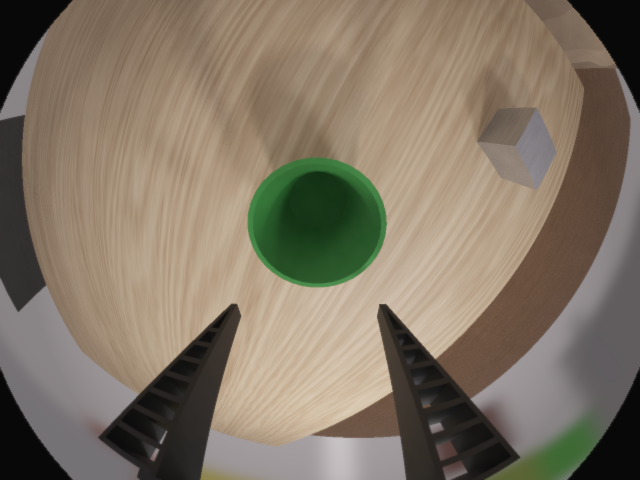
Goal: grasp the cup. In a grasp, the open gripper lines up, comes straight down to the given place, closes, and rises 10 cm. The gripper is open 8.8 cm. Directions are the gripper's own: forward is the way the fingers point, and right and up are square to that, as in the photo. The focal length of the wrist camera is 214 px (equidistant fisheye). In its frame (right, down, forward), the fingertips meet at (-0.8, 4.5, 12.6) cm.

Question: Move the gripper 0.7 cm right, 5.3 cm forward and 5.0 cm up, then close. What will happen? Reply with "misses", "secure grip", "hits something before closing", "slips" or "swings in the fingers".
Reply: secure grip

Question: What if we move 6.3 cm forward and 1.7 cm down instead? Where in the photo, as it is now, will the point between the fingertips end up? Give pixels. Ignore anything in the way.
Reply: (311, 277)

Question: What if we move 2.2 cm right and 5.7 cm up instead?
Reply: (347, 223)
